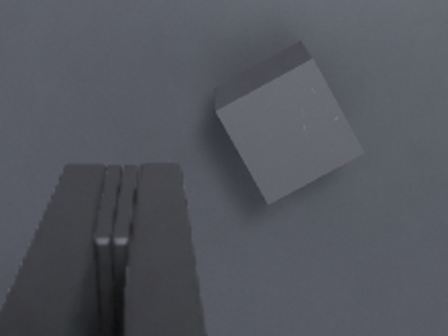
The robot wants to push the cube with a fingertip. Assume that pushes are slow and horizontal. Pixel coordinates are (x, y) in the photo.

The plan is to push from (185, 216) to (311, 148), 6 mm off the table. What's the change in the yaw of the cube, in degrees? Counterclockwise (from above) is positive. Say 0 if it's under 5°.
57
